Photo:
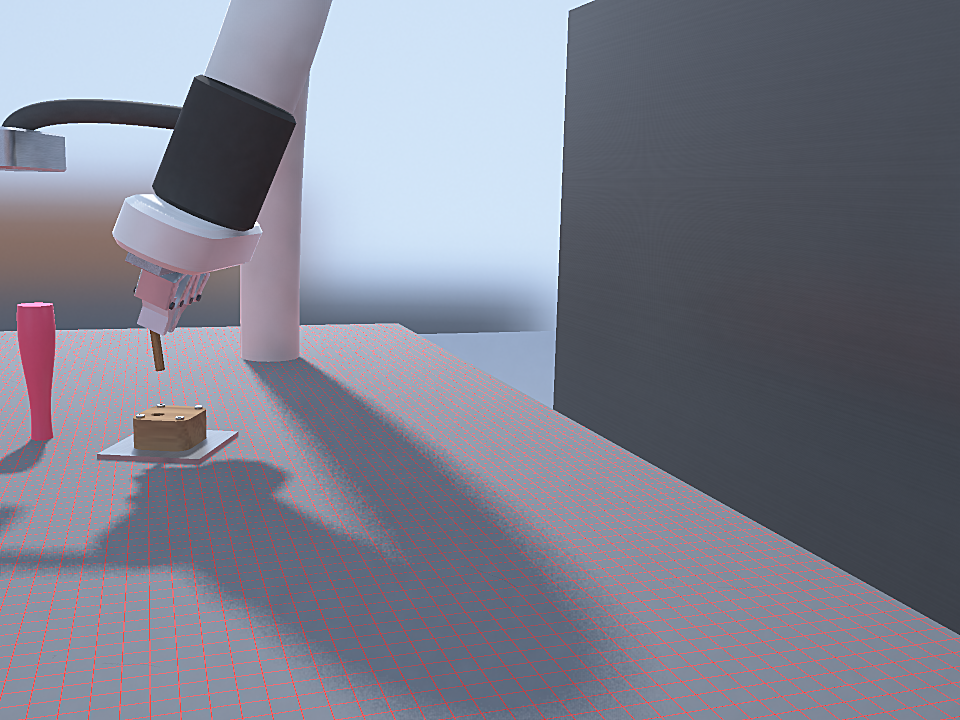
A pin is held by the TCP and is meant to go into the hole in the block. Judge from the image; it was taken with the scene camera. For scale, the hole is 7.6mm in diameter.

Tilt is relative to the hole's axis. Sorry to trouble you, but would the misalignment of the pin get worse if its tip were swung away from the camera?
No

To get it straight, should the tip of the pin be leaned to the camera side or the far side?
Lean it 15° to the far side.

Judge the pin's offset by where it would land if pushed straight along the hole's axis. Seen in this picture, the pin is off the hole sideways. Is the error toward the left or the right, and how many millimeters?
Toward the right, 2.3 mm

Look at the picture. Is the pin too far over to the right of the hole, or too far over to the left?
right

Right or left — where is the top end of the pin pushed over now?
It is pushed over to the left.

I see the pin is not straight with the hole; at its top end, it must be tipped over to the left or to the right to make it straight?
It must be tipped to the right.
